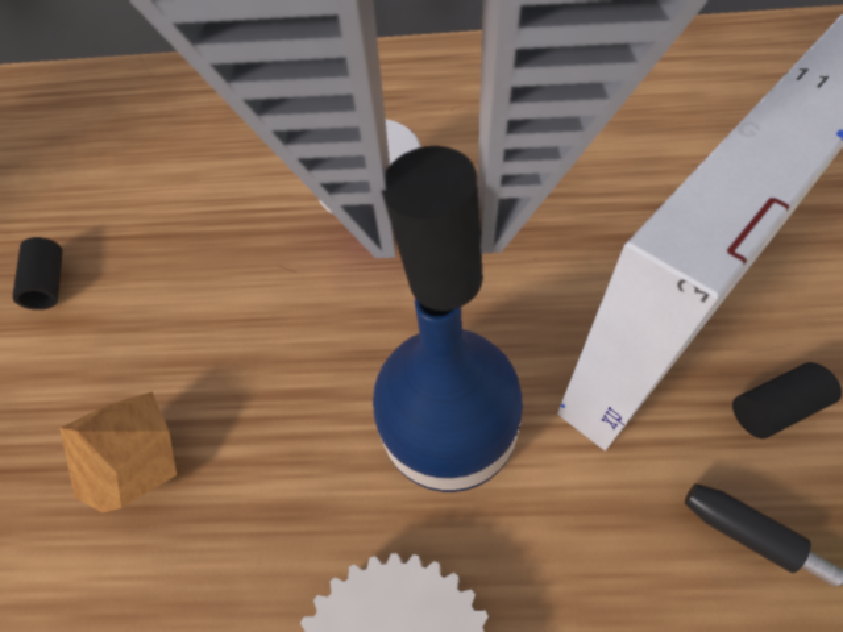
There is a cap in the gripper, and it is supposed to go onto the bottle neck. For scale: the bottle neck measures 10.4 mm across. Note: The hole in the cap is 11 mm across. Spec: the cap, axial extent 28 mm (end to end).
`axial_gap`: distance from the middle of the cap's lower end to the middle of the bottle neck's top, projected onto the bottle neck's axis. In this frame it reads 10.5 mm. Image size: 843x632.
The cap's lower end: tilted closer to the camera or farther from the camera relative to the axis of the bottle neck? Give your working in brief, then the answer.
If it were straight, the cap would be seen about 36° from end-on
It's seen about 33° from end-on
Its rear end leans 36 - 33 = 3° closer to the camera, so its lower end points farther from the camera
Answer: Farther

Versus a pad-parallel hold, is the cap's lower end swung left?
No

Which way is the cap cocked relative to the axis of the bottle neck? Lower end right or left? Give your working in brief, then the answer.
Lower end at [445, 278]
20 mm back along its center line: [434, 213]
If it were straight, that would be at [441, 208]
The difference has a component of 7.3 px left
At about 5.99 px/mm, that's 7.3 / 5.99 = 1.2 mm
Its rear end leans asin(1.2 / 20) = 3° that way, so its lower end points right
Answer: Right

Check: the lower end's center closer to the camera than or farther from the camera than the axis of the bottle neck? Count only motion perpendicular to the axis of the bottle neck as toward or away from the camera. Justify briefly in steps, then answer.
Lower end at [445, 278], bottle neck at [437, 300]
Gap along the axis ≈ 10.5 mm
Pushed straight on, it lands at [447, 307]
Its miss has a component of 7.3 px closer to the camera
Scale that way ≈ 3.83 px/mm
Offset = 7.3 / 3.83 = 1.9 mm
Answer: Closer

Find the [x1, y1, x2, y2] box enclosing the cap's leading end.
[409, 248, 482, 311]

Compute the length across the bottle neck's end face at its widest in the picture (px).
47 px

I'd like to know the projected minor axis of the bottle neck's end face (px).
39 px

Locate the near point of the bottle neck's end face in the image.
[439, 320]

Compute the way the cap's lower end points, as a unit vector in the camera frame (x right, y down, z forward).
[0.12, 0.47, 0.87]

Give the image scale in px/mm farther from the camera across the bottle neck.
3.8
